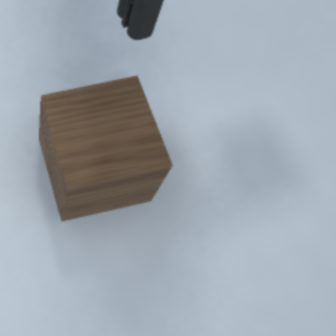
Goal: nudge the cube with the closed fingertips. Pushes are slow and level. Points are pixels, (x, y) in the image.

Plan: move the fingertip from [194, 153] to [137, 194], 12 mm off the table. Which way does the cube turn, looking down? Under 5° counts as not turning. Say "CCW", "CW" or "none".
CW
